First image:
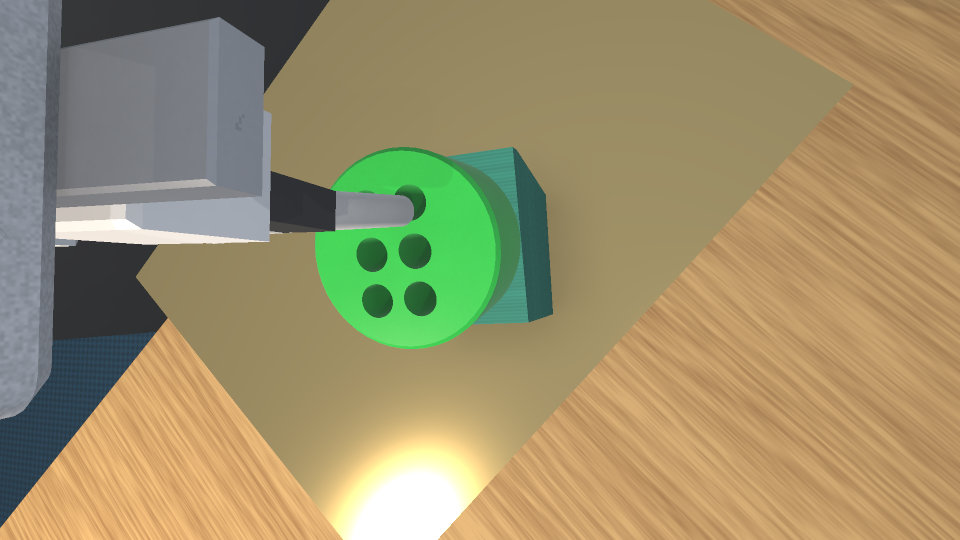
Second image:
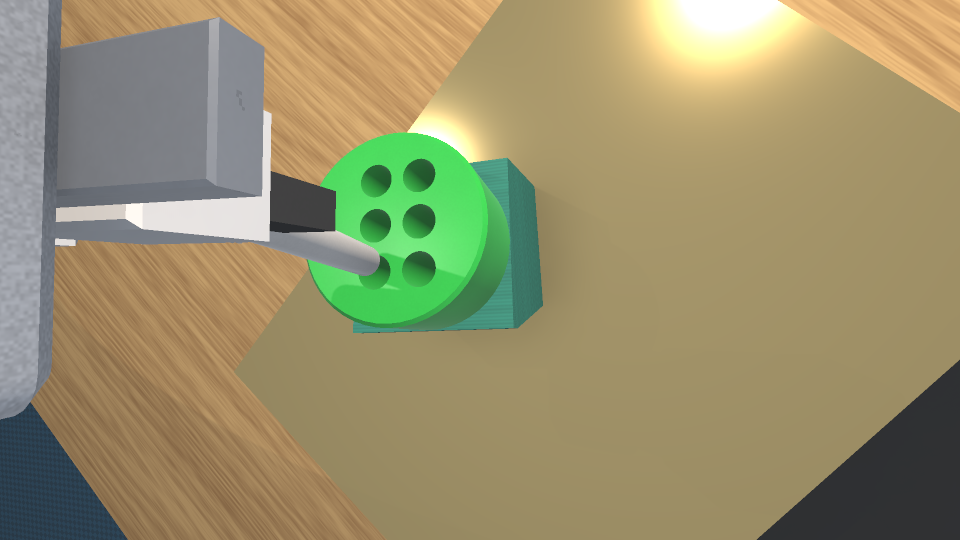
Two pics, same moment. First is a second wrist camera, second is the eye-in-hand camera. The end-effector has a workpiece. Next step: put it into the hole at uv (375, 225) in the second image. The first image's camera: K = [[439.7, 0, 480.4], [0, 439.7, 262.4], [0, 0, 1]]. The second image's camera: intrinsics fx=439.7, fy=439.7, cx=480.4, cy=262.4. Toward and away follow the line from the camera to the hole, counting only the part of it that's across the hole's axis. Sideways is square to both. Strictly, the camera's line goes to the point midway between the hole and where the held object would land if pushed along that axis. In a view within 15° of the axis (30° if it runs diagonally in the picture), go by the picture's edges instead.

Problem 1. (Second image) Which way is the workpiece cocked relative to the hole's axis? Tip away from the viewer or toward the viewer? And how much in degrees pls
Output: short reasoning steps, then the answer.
Tip at (366, 261)
30 mm back along its center line: (325, 245)
If it were straight, that would be at (317, 245)
The difference has a component of 7.8 px toward the viewer
At about 2.71 px/mm, that's 7.8 / 2.71 = 2.9 mm
Its tail end leans asin(2.9 / 30) = 6° that way, so its tip points away from the viewer
So: 6° away
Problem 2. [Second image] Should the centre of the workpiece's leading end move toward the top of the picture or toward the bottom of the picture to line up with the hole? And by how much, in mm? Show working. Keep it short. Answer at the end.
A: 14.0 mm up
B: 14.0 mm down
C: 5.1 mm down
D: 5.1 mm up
Tip at (366, 261), hole at (375, 225)
Gap along the axis ≈ 6.5 mm
Pushed straight in, it lands at (375, 264)
Its miss has a component of 35.6 px toward the bottom of the picture
Scale that way ≈ 2.54 px/mm
Offset = 35.6 / 2.54 = 14.0 mm
So: A
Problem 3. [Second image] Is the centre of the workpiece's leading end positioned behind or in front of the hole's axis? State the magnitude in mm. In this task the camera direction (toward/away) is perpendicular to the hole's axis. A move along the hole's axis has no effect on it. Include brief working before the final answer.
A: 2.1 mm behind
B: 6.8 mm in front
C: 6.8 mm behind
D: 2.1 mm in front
The second image: tip at (366, 261), hole at (375, 225)
The first image: tip at (402, 210), hole at (414, 251)
Let g be the gap along the axis, d the offset away from the second image's camera, and s the offset downward in the second image
s ≈ 14.0 mm
In the second image it looks -3.1 mm out along the axis: 0.54 g + 0.84 d - 0.06 s = -3.1
In the first image it looks 1.4 mm out along the axis: 0.42 g - 0.78 d - 0.47 s = 1.4
Solving: g = 6.4 mm, d = -6.8 mm
So: B
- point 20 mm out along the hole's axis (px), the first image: (390, 256)
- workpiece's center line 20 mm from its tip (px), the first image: (369, 210)
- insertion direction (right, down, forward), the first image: [0.27, -0.11, 0.96]
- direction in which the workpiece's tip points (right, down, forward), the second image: [0.17, 0.16, 0.97]
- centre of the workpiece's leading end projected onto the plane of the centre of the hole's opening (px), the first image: (409, 210)
